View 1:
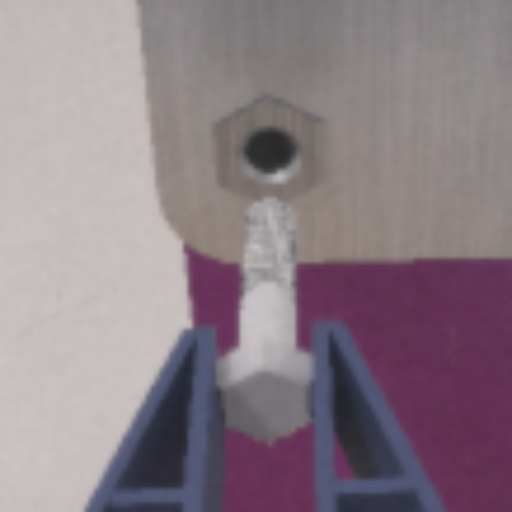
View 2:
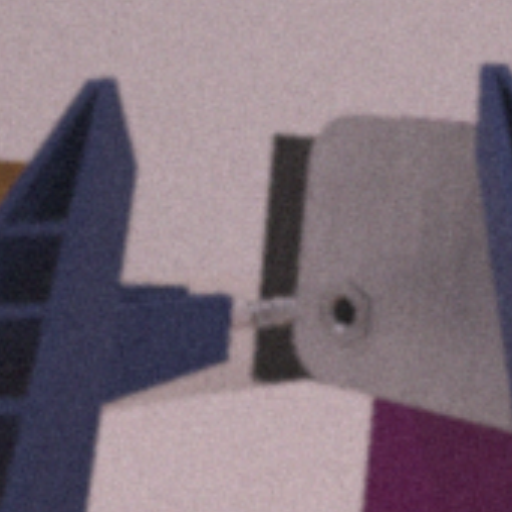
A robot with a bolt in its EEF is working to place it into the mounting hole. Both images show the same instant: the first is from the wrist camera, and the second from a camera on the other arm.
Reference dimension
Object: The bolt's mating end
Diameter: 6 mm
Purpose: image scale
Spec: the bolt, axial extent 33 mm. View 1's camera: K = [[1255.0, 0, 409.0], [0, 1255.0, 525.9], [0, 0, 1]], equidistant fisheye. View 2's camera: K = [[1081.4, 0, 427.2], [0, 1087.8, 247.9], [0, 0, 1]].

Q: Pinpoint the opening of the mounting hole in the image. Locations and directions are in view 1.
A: [270, 155]

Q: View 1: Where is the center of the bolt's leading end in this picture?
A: [270, 219]

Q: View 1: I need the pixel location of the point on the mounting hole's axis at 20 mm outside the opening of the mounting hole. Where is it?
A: [267, 239]

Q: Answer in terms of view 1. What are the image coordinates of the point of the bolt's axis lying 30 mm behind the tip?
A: [266, 383]

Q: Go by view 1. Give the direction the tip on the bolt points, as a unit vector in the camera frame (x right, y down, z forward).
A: [-0.07, -0.72, 0.69]

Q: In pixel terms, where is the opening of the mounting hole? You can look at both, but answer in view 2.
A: [341, 312]

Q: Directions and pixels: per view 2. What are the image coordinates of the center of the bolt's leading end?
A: [293, 310]

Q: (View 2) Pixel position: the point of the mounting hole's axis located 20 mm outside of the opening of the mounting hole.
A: [286, 318]

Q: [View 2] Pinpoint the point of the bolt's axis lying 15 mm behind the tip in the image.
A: [247, 314]

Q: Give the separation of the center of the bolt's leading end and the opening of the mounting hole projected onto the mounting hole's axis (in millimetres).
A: 18.2 mm

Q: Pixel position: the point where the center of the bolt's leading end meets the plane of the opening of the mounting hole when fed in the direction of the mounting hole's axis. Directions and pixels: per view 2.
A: [343, 306]

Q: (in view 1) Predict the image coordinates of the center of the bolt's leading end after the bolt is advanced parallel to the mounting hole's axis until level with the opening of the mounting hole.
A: [272, 144]

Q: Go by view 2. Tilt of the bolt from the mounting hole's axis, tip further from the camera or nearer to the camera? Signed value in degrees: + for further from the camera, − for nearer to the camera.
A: 0.0

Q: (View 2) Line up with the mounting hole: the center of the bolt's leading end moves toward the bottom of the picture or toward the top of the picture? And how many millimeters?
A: Down, 1.5 mm
